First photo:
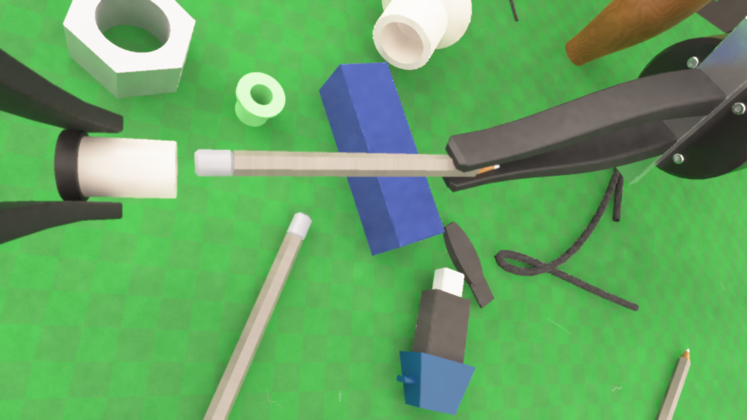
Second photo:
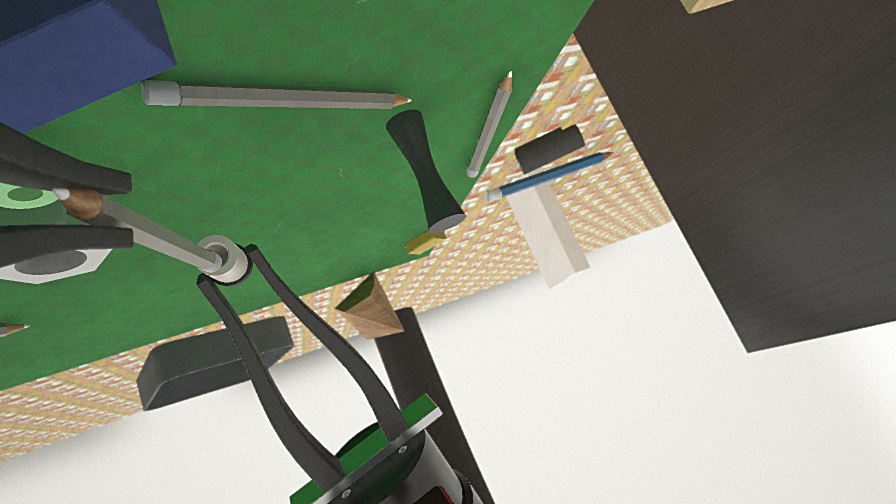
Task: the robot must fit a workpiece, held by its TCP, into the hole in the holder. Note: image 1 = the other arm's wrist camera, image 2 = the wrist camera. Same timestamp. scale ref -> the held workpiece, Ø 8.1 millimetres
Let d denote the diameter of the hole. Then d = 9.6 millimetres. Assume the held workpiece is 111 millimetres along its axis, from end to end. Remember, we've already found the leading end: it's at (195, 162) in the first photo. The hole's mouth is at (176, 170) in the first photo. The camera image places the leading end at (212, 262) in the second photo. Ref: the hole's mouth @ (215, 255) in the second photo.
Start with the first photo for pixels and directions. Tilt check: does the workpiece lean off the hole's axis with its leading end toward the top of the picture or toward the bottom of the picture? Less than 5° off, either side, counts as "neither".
neither
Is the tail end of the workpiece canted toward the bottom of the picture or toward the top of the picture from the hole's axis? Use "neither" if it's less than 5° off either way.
neither
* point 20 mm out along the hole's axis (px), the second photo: (202, 246)
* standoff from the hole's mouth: 5.4 mm
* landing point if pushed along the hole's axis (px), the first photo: (175, 162)
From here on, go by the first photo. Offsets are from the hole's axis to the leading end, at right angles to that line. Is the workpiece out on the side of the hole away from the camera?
No
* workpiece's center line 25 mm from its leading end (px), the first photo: (278, 163)
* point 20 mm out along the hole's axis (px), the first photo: (244, 172)
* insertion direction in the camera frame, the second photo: [-0.19, 0.18, 0.97]
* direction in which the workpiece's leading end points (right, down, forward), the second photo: [-0.16, 0.15, 0.98]
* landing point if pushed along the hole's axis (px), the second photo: (215, 264)
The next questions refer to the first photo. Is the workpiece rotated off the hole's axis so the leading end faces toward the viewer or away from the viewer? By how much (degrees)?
0°
